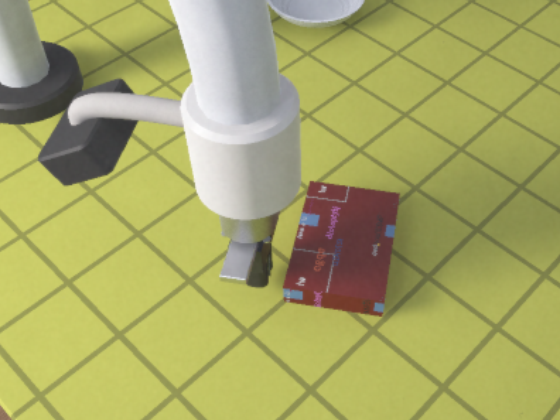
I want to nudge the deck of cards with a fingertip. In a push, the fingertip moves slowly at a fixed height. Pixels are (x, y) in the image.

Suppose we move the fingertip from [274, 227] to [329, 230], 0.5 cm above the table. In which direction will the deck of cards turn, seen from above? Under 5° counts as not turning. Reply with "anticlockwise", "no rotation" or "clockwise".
clockwise
